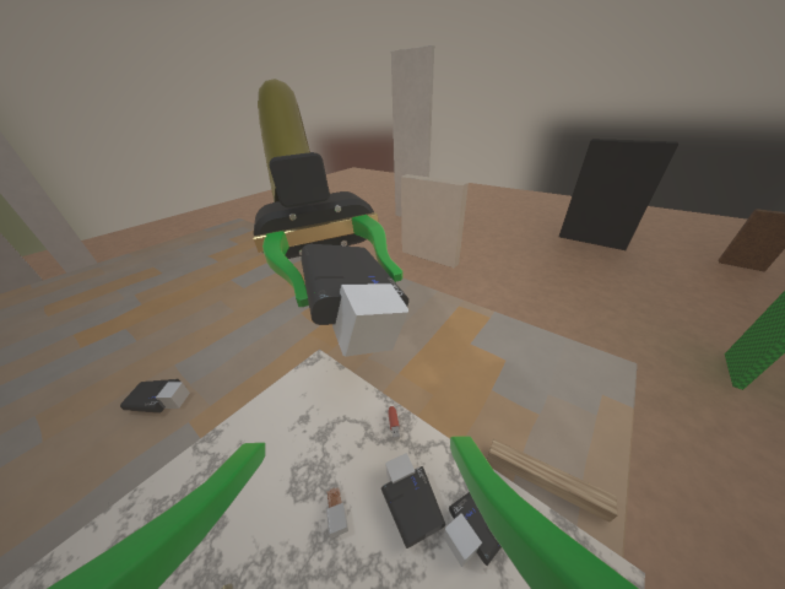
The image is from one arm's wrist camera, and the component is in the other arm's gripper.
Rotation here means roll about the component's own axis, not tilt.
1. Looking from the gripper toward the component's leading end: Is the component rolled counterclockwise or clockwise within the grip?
counterclockwise
